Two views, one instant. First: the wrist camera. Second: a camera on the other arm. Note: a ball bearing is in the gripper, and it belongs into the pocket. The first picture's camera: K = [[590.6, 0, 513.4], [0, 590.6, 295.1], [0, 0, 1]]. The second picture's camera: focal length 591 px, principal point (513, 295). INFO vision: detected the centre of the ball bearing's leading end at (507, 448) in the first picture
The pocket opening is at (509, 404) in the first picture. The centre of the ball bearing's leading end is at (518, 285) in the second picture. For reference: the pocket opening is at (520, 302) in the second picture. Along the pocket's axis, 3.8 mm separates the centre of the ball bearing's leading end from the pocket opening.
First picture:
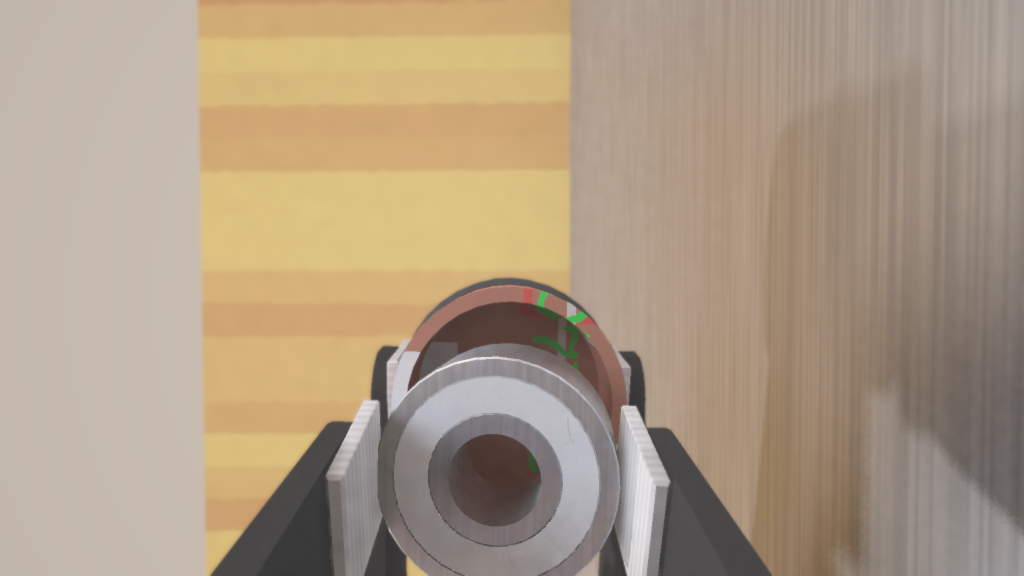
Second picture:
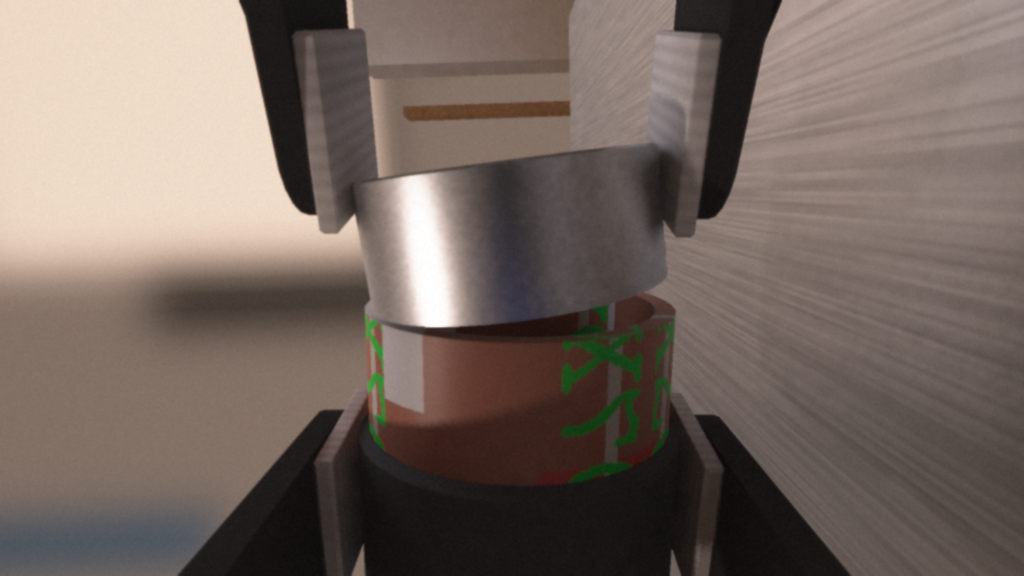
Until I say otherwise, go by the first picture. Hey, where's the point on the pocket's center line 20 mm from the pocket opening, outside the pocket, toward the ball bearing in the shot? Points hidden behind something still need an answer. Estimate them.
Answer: (510, 433)

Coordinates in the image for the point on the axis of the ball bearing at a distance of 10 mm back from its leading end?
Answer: (499, 467)

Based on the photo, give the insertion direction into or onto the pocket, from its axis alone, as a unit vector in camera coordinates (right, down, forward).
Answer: [-0.02, -0.04, 1.00]

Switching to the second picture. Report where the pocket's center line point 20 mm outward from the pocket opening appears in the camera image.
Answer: (521, 162)

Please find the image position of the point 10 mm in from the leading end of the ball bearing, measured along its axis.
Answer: (509, 210)

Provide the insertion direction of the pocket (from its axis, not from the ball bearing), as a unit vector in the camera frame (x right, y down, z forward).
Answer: [-0.01, 0.98, 0.19]

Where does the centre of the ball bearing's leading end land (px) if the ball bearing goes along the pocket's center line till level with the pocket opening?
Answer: (518, 313)

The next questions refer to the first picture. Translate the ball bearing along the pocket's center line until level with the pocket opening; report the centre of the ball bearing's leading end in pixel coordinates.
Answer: (507, 442)

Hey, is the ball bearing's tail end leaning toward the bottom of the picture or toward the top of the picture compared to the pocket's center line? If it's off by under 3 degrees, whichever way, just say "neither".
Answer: neither

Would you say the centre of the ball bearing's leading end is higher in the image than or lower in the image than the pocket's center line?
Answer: lower

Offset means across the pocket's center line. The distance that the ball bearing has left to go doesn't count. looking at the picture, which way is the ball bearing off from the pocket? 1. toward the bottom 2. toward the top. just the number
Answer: 1

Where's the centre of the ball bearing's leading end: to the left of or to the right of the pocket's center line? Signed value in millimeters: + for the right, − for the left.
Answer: -0.4

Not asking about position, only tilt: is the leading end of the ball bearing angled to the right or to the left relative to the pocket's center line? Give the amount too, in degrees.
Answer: 8.0 degrees right

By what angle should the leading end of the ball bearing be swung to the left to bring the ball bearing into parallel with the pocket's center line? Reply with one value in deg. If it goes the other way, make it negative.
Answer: +8.0

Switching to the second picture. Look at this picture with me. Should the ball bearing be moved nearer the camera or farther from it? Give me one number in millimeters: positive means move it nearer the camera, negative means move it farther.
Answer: -7.2 mm

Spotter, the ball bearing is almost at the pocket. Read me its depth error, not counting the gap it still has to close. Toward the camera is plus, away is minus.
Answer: +7.2 mm
